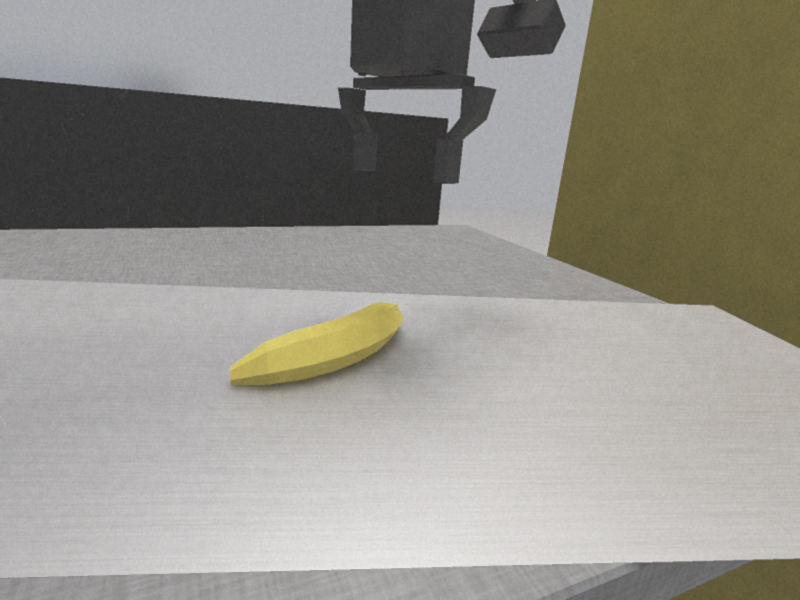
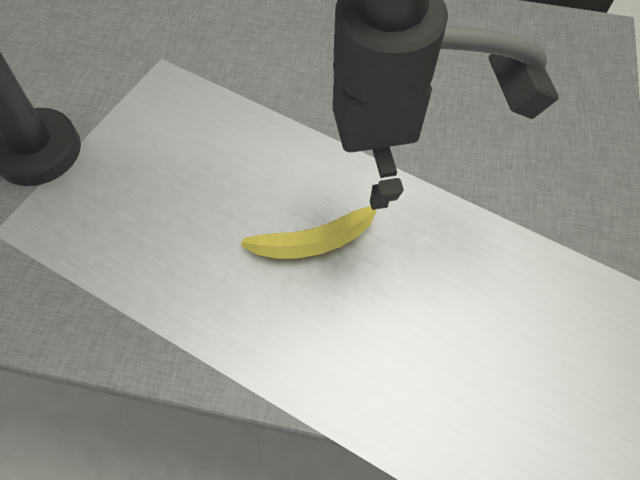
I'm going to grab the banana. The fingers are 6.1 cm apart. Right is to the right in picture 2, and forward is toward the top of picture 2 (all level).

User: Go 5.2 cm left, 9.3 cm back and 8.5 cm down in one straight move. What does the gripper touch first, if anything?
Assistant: Nothing
